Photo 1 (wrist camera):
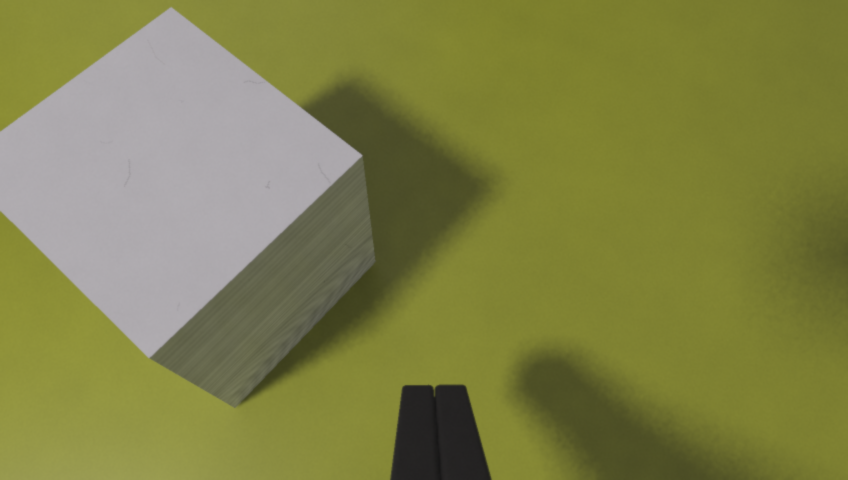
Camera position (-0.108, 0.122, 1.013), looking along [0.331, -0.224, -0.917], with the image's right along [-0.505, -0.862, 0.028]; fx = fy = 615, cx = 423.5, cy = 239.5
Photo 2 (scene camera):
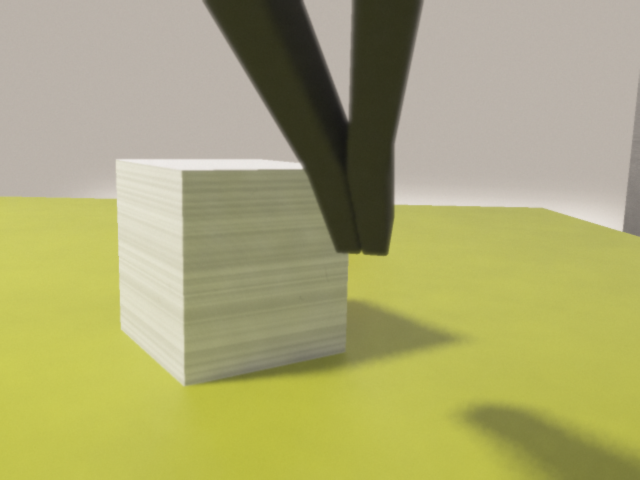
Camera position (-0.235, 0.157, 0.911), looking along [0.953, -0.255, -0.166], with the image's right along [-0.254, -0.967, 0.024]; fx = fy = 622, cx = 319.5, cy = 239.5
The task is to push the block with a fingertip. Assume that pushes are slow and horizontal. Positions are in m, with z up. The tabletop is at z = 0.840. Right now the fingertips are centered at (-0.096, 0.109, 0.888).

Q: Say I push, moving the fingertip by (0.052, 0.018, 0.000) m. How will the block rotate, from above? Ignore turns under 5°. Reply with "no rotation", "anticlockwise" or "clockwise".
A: no rotation

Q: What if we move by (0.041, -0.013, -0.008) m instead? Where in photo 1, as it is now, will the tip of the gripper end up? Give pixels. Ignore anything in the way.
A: (388, 232)
